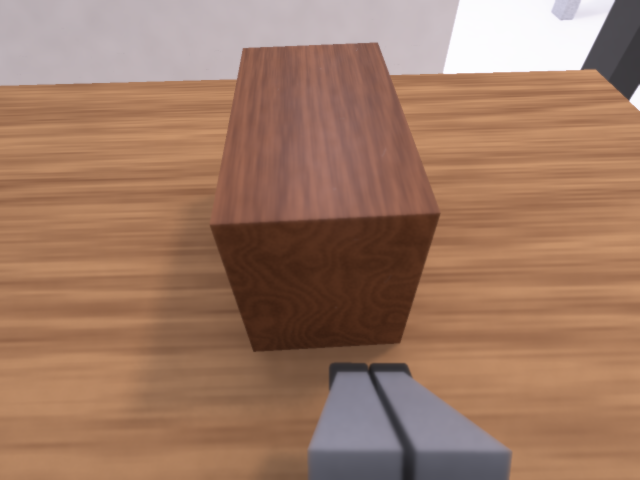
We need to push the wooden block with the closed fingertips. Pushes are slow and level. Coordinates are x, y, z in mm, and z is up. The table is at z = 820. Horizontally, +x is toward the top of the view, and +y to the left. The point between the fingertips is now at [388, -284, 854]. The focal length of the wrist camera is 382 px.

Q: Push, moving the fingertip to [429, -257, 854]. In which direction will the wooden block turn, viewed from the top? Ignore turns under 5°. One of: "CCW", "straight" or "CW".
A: CW
